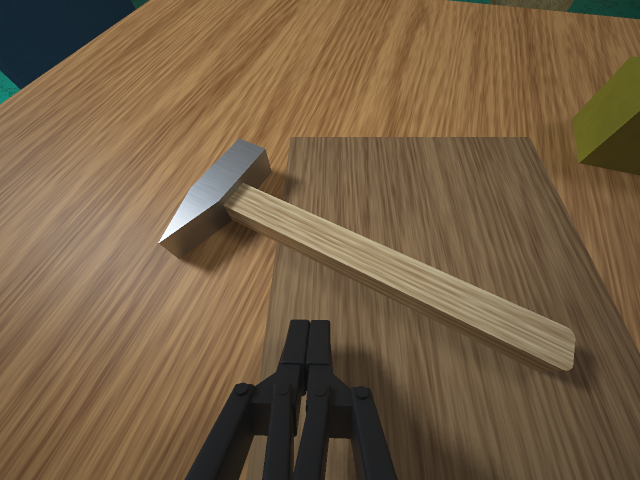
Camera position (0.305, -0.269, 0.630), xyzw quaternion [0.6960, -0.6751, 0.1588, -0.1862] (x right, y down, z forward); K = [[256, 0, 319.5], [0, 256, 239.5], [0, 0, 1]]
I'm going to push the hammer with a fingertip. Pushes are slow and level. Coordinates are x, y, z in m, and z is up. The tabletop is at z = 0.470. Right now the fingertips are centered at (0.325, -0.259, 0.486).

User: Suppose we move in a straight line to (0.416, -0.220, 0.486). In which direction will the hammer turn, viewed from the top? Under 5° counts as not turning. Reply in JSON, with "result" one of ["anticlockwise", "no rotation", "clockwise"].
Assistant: {"result": "anticlockwise"}
